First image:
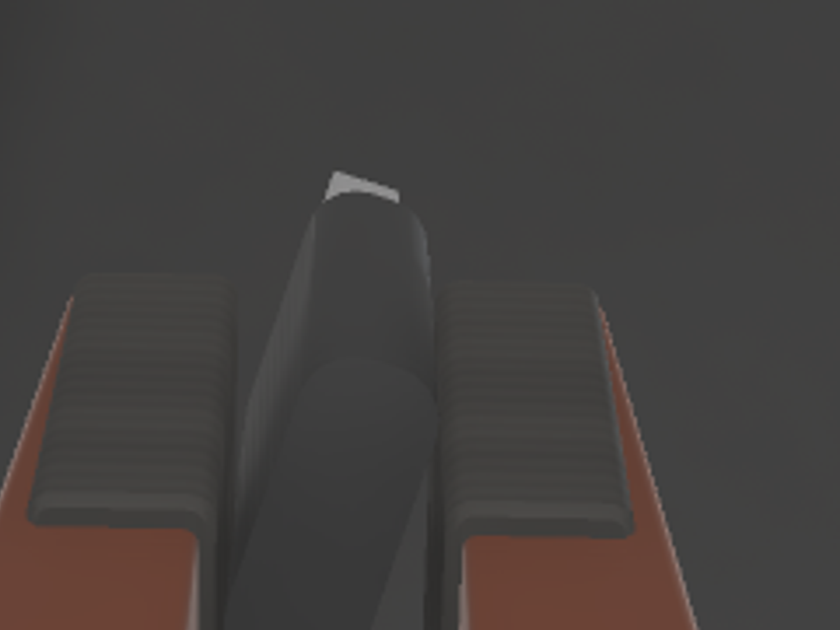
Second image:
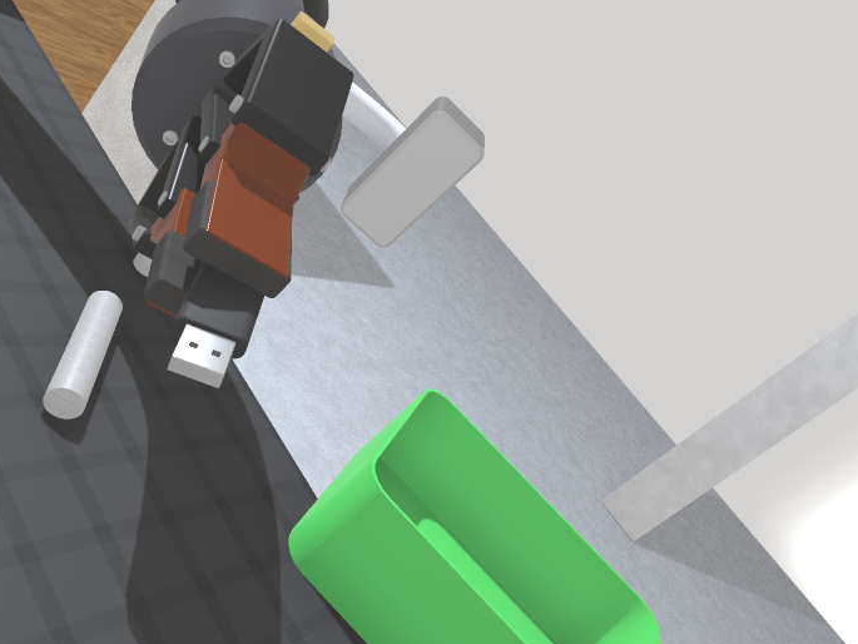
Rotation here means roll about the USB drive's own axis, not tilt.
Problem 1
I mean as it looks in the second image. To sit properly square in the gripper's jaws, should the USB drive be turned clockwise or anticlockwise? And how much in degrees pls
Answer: clockwise, 17°
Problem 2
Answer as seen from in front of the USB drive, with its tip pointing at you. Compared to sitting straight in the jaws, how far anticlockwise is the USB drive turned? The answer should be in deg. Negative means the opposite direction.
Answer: 17
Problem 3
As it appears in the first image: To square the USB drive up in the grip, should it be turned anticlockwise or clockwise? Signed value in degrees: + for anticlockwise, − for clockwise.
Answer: 17
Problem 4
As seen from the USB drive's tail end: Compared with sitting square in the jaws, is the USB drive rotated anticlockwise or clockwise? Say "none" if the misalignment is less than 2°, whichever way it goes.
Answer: clockwise
